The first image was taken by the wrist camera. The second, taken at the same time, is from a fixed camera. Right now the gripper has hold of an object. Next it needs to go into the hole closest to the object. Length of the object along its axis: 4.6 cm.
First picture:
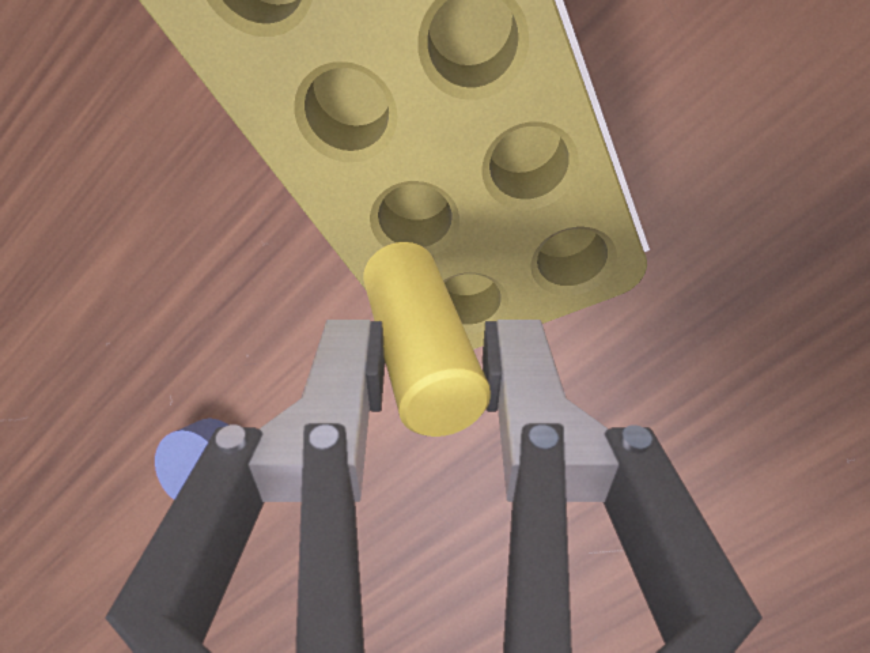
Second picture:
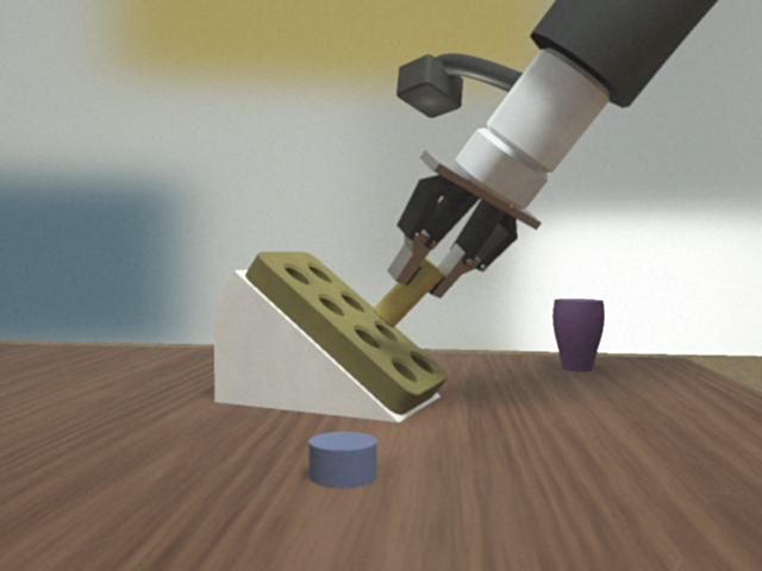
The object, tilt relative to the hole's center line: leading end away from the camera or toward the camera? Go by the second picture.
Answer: Toward
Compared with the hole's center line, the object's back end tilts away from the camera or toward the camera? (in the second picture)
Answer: Away
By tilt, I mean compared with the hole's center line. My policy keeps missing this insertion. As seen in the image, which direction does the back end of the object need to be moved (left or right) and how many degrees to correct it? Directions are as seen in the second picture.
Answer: Left, 7 degrees
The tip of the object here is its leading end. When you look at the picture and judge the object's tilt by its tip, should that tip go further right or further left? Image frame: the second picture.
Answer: The tip should go further right.
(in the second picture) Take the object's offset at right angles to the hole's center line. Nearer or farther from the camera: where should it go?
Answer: farther
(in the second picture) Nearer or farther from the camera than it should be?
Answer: nearer
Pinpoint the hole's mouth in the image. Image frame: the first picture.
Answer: (414, 221)
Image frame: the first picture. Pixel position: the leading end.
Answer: (399, 271)
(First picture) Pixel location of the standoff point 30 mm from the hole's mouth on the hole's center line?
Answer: (411, 294)
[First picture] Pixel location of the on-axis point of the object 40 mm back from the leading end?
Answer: (438, 384)
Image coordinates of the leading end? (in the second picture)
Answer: (382, 318)
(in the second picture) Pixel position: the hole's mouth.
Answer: (369, 336)
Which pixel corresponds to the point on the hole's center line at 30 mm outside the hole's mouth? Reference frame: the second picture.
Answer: (395, 300)
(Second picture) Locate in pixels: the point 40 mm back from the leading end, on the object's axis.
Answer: (427, 272)
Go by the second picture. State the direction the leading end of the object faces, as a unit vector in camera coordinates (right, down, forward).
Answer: [-0.69, 0.72, 0.08]
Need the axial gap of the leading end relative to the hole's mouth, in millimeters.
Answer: 17 mm
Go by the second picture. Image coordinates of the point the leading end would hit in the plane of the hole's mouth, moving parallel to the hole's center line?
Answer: (367, 339)
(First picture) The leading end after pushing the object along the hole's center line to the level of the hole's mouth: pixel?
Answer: (401, 232)
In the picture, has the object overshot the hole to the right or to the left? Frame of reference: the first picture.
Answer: It has overshot to the left.
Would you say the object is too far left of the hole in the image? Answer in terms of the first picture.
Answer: Yes
